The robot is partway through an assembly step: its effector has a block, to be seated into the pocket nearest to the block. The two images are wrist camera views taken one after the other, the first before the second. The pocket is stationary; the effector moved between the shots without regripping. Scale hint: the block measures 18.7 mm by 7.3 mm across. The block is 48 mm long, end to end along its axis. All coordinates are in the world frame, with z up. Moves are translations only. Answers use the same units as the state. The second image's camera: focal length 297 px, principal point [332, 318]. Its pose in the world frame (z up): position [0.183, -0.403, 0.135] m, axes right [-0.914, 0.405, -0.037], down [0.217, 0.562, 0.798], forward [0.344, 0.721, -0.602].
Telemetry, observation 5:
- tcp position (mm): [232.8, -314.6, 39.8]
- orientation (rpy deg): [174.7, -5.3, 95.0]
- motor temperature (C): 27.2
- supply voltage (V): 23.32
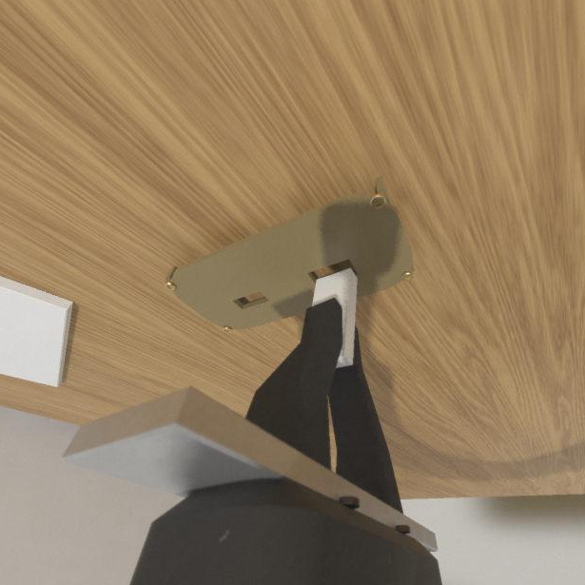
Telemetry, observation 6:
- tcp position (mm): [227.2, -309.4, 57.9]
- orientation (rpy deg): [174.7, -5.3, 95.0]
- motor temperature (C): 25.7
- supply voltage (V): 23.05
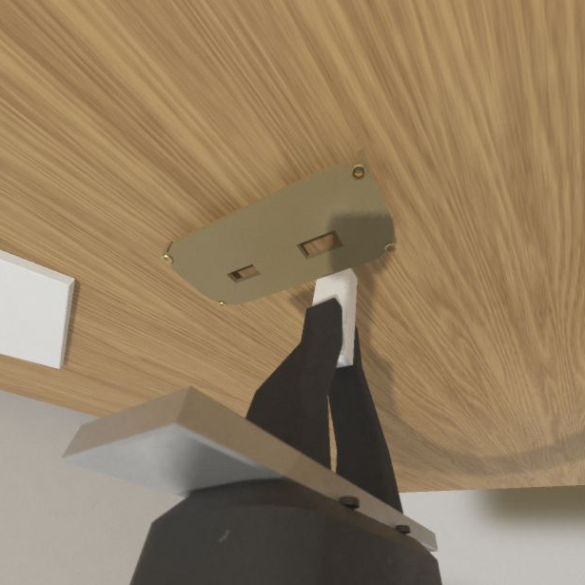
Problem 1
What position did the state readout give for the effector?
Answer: [227.2, -309.4, 57.9]
